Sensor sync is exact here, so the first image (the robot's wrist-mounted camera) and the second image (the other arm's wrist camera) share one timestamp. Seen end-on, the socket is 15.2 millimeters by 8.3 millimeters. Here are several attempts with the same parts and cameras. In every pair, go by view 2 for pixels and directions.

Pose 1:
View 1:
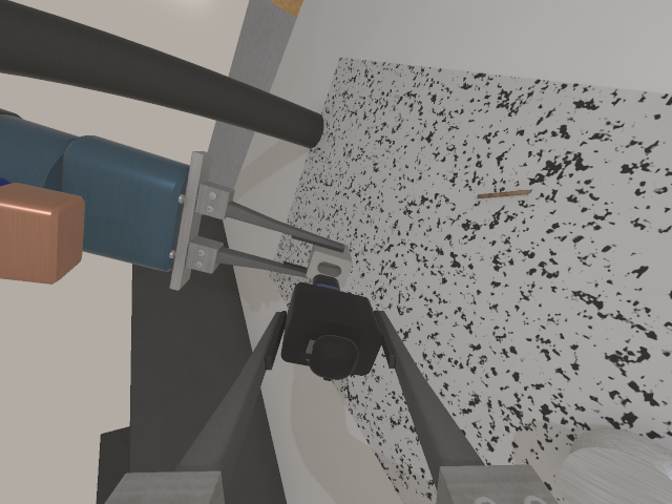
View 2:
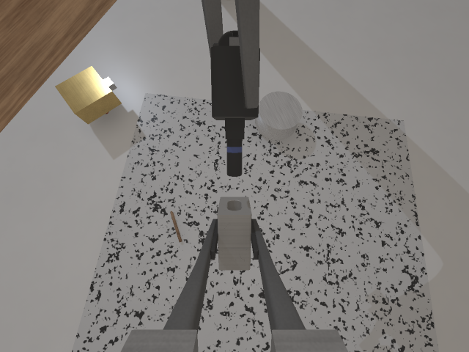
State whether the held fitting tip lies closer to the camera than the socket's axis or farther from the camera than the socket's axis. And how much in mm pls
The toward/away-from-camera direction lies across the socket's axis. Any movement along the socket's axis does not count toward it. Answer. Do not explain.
closer, 2.6 mm
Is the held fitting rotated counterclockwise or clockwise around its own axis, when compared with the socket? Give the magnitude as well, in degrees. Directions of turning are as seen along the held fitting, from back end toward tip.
counterclockwise, 2°
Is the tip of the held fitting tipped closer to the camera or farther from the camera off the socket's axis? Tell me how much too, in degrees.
closer, 3°
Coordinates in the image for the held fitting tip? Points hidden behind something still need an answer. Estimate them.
[234, 173]

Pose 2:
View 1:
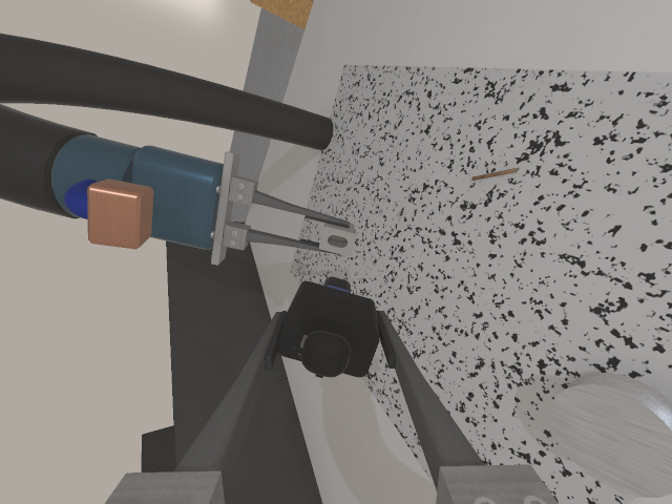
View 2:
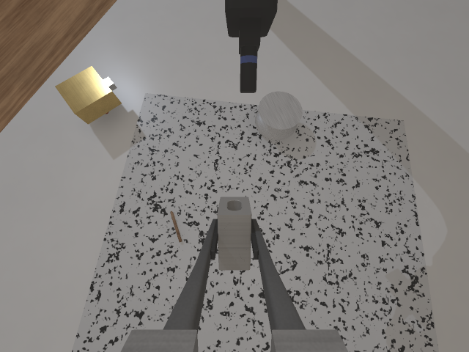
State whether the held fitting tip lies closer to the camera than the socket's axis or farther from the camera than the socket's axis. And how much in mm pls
farther, 2.5 mm
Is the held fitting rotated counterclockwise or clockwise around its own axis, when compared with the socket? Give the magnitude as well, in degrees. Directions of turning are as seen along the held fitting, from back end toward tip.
clockwise, 1°
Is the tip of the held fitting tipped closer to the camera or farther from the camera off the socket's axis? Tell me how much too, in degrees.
farther, 4°
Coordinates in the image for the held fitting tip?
[247, 92]

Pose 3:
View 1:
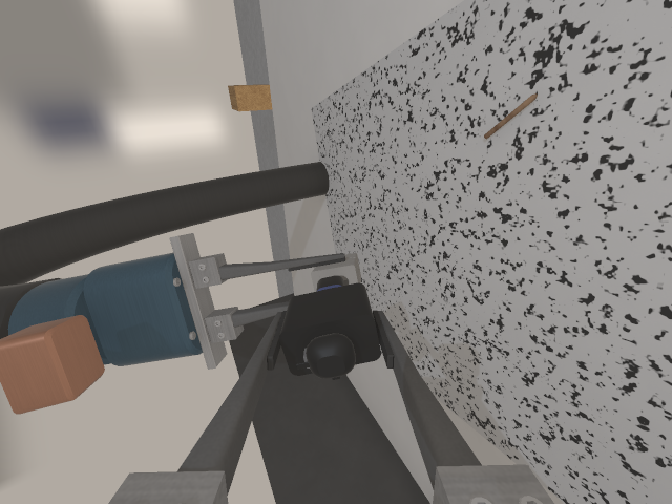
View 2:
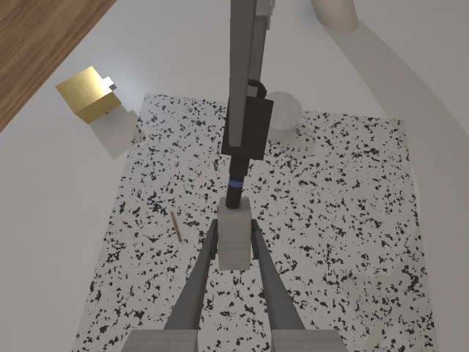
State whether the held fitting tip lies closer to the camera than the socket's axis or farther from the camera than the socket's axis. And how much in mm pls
closer, 2.3 mm
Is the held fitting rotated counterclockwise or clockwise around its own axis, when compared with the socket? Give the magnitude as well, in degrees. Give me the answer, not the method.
counterclockwise, 1°
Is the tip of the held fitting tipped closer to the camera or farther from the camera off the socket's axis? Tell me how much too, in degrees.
closer, 6°
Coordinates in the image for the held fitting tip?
[232, 204]

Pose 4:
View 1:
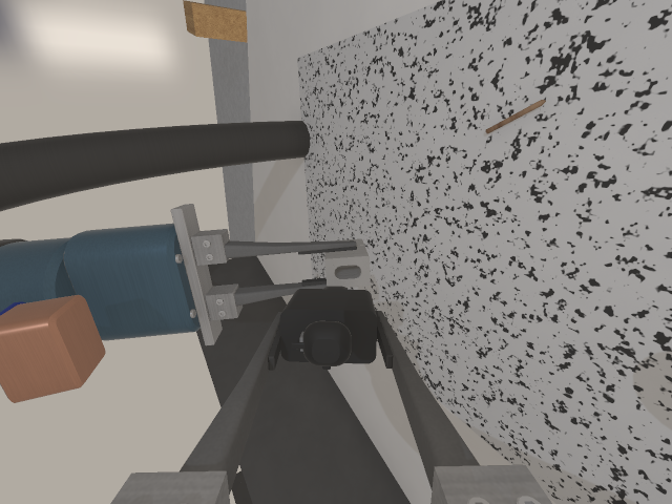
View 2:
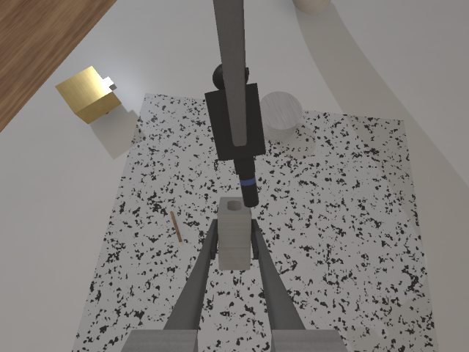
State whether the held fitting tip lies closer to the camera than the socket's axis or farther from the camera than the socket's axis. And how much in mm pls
closer, 7.3 mm
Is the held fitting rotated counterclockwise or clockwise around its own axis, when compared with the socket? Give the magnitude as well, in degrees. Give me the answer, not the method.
clockwise, 4°
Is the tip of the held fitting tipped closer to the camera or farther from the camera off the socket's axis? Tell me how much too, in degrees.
farther, 4°
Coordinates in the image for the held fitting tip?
[251, 201]

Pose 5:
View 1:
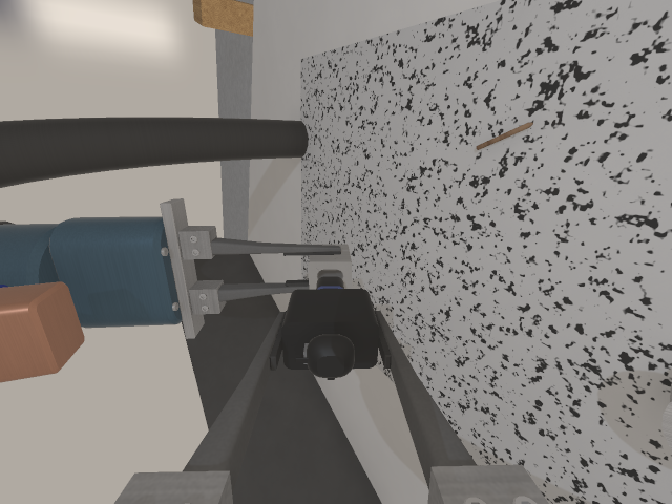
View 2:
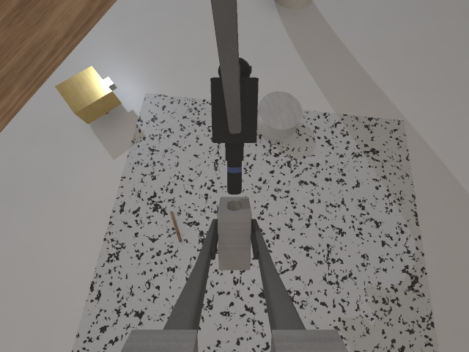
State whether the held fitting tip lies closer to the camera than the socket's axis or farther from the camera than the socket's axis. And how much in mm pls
0.0 mm
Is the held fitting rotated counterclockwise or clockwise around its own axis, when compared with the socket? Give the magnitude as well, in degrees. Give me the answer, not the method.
0°
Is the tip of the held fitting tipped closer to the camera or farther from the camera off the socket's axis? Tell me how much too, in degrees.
0°
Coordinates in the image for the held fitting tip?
[234, 190]
